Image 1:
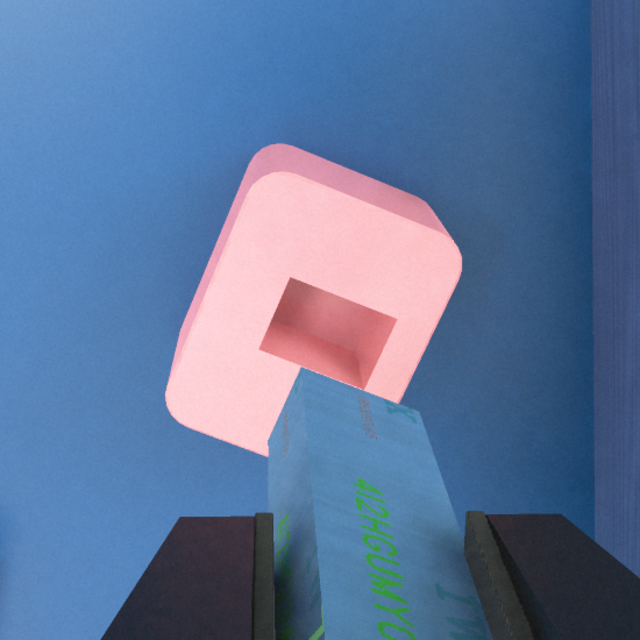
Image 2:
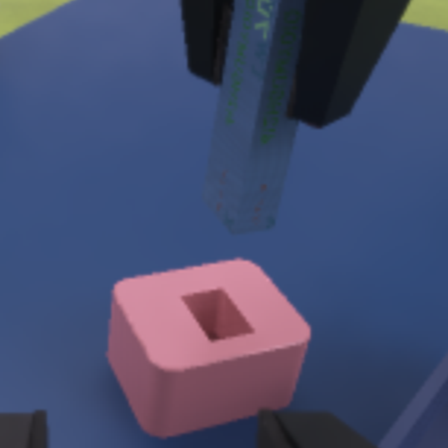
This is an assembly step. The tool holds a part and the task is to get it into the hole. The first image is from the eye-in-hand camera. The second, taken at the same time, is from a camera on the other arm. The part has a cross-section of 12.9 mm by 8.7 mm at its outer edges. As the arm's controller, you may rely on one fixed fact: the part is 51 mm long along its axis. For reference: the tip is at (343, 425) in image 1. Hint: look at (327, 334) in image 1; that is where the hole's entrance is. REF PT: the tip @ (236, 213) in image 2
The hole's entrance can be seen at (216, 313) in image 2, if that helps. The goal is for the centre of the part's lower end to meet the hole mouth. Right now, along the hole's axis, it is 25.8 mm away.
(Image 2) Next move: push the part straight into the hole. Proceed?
Yes. It's lined up and straight, so push it straight in.
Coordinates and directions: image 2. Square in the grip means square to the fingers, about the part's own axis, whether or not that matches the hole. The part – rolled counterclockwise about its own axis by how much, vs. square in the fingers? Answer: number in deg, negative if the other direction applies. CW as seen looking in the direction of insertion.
-22.7
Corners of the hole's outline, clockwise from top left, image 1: (290, 276), (397, 319), (364, 390), (258, 349)
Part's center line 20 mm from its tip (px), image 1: (362, 537)
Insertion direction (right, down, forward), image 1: [-0.01, -0.26, 0.97]
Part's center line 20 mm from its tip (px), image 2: (254, 120)
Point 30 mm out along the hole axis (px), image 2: (239, 195)
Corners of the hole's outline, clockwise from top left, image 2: (179, 296), (222, 288), (255, 332), (210, 342)
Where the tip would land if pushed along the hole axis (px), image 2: (217, 313)
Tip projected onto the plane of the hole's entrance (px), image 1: (327, 333)
